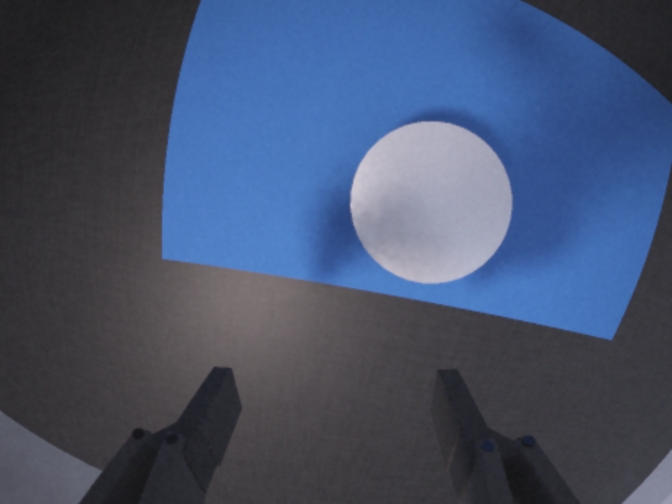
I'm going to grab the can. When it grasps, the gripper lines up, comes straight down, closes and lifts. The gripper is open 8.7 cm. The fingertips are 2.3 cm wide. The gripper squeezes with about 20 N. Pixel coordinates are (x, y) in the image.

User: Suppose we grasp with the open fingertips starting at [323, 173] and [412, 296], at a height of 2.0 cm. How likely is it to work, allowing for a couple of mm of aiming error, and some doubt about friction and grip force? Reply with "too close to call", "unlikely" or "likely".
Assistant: too close to call
